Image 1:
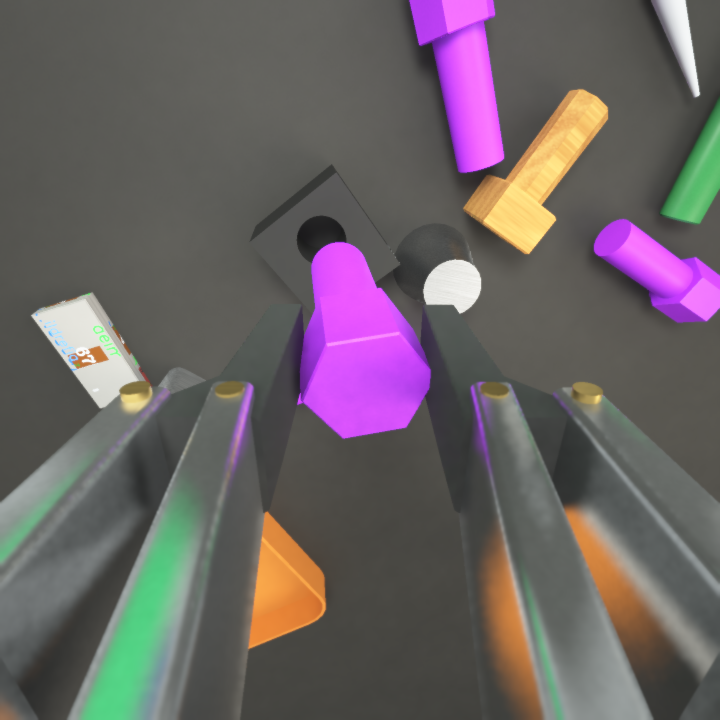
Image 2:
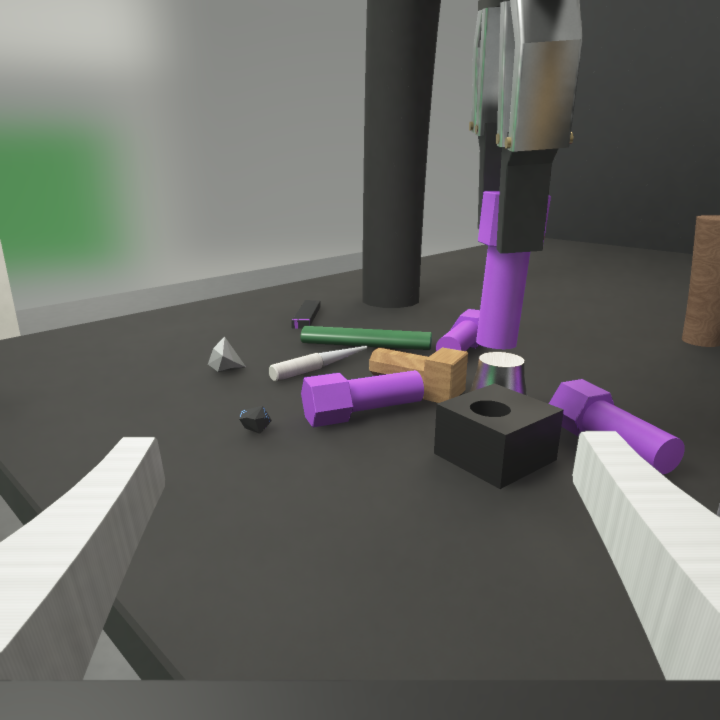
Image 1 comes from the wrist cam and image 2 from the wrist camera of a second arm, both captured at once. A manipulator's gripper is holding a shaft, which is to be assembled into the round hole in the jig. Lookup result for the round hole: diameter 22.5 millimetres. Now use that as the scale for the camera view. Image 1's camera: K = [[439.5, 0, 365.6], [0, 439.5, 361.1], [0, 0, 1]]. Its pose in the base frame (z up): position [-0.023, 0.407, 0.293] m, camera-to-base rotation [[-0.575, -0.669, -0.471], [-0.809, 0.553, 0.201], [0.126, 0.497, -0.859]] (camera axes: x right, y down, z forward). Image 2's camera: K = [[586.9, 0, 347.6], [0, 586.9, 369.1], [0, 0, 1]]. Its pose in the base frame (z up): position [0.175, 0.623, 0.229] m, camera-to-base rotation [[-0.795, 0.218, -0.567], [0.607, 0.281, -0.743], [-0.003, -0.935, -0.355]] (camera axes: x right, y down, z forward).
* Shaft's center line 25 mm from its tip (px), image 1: (346, 296)
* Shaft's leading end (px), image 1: (339, 269)
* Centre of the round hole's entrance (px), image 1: (321, 241)
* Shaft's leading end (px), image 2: (496, 343)
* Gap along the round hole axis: 36.6 mm

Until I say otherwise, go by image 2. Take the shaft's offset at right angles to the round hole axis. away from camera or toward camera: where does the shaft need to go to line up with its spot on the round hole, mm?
toward camera, 5.5 mm

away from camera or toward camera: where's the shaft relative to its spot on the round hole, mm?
away from camera, 5.5 mm
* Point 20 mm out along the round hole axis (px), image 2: (493, 375)

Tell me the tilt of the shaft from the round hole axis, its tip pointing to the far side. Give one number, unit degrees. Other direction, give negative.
-1.7

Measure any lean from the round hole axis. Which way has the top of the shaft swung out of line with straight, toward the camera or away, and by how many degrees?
Away from the camera, 1.7°
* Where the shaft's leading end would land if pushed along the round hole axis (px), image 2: (490, 404)
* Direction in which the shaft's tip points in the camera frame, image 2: [-0.05, 0.94, 0.34]
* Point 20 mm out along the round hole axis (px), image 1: (323, 253)
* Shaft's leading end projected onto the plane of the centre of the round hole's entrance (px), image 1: (333, 244)
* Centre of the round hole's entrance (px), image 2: (490, 408)

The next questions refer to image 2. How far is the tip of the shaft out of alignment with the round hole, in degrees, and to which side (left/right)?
2.4 degrees, left

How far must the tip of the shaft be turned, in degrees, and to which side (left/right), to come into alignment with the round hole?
2.4 degrees, right
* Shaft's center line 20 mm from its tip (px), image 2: (501, 307)
